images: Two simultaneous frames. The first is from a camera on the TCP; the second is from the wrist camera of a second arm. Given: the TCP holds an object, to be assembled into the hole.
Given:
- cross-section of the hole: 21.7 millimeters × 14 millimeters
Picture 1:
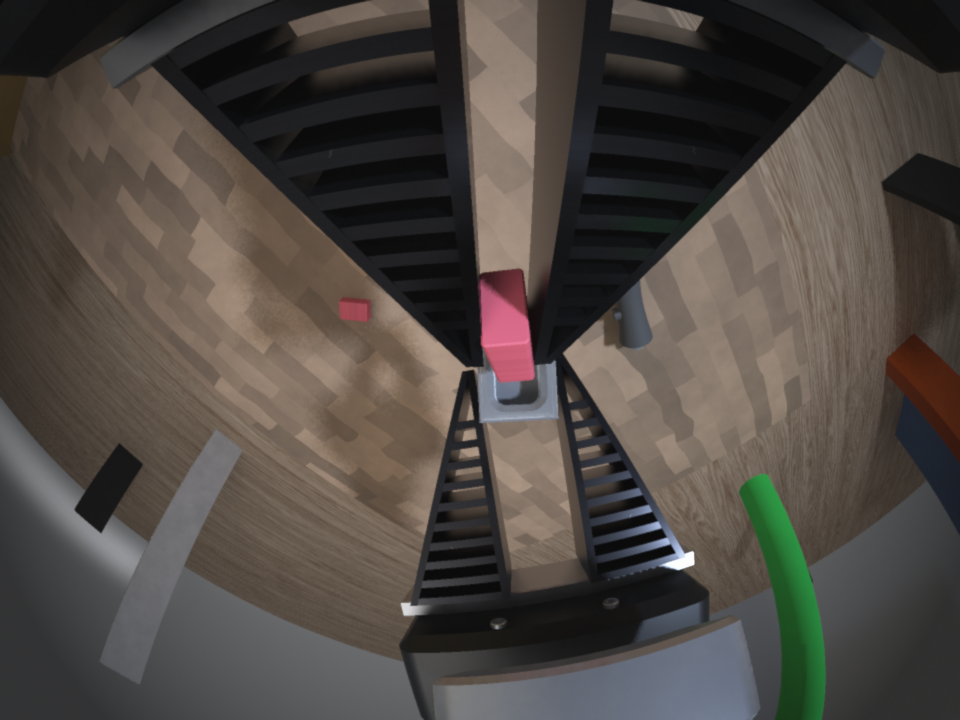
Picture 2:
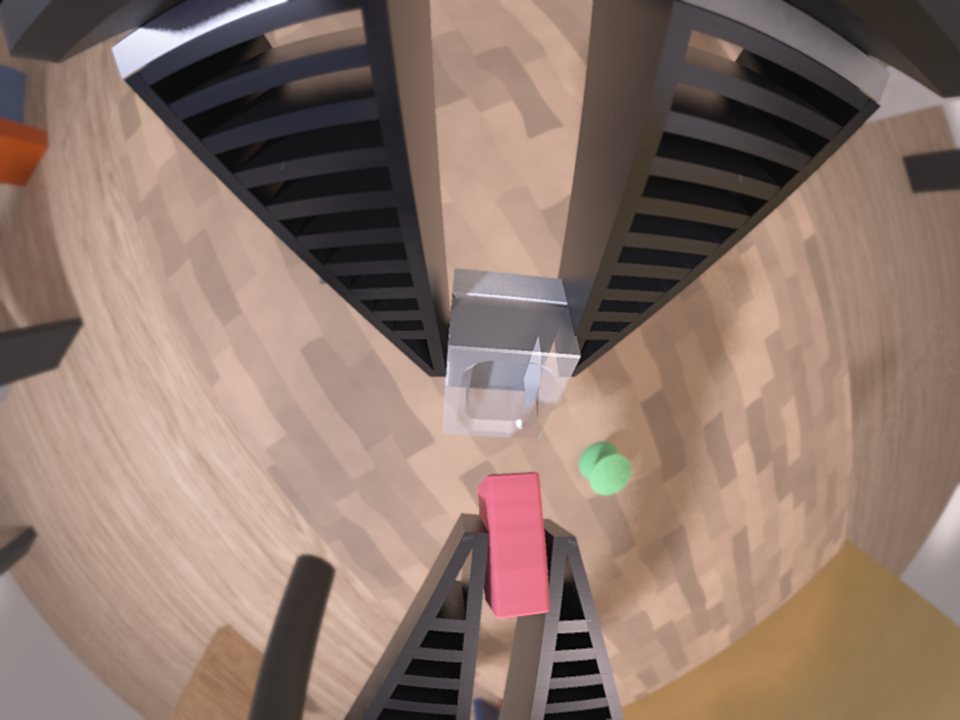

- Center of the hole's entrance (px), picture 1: (516, 368)
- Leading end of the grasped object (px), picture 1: (514, 350)
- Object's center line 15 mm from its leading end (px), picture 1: (508, 326)
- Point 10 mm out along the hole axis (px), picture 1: (517, 366)
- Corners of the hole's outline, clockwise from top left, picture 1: (491, 334), (537, 331), (541, 403), (494, 406)
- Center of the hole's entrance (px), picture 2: (502, 401)
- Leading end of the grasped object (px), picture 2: (505, 479)
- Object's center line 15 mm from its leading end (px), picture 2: (511, 555)
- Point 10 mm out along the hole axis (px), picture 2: (504, 445)
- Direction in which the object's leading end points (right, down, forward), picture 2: [-0.06, -0.91, 0.40]
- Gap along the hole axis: 15.5 mm
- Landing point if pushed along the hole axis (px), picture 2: (502, 411)
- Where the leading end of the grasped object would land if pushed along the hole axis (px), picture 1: (513, 356)
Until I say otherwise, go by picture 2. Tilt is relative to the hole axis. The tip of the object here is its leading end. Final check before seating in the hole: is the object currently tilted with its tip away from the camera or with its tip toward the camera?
It is tilted with its tip 15° toward the camera.
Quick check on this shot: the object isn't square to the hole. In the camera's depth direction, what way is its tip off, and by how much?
Toward the camera, 15°
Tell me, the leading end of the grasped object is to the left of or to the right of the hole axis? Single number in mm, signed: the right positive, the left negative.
-0.1
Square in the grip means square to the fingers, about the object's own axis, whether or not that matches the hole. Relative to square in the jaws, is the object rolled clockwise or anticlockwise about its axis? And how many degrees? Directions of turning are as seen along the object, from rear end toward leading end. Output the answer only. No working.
0°
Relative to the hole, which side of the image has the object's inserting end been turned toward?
Left
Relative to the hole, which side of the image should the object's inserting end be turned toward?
Right
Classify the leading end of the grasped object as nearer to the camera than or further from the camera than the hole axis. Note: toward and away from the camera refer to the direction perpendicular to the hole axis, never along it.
Further
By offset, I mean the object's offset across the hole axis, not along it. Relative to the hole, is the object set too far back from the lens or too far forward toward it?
Too far back from the lens, 3.8 mm.
